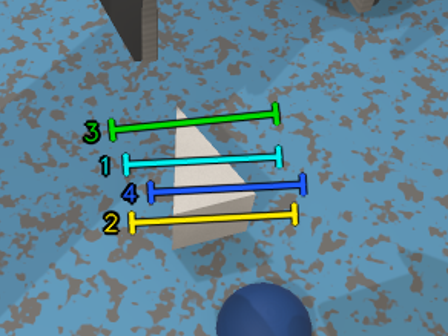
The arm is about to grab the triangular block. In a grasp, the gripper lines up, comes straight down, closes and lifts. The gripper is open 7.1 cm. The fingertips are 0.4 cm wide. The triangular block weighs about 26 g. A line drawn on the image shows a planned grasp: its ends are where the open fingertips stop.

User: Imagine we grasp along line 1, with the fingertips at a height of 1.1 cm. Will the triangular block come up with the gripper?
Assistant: Yes
